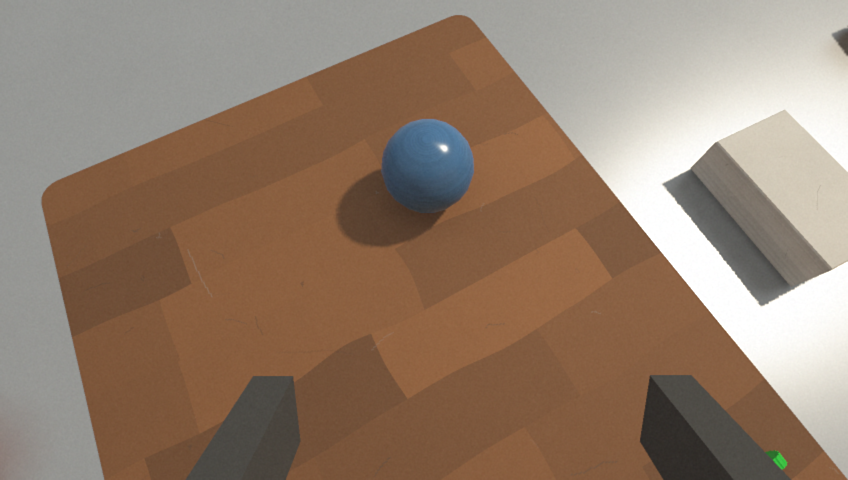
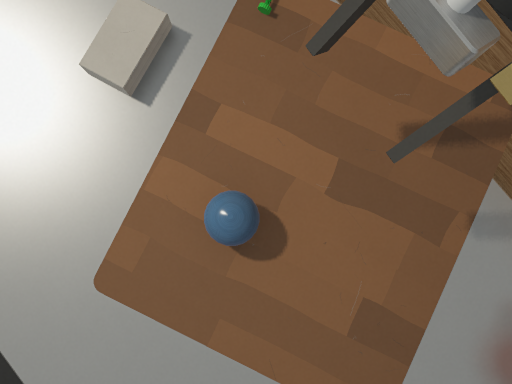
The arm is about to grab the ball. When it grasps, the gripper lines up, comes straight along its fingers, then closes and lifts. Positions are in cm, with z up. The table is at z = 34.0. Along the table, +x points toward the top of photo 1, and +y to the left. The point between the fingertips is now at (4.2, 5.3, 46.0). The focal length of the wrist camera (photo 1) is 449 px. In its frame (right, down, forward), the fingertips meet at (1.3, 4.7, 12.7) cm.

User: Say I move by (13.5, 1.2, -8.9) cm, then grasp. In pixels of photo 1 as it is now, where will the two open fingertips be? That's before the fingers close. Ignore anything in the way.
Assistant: (345, 169) and (511, 167)

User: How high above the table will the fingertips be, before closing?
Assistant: 3.1 cm

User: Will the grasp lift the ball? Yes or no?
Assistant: Yes
